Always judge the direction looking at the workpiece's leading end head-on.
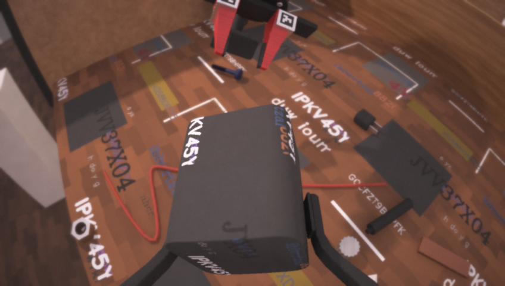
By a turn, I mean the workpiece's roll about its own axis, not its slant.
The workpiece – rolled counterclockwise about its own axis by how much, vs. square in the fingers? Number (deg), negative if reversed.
-16
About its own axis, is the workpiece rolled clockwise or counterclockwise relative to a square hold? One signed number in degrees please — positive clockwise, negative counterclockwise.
+16
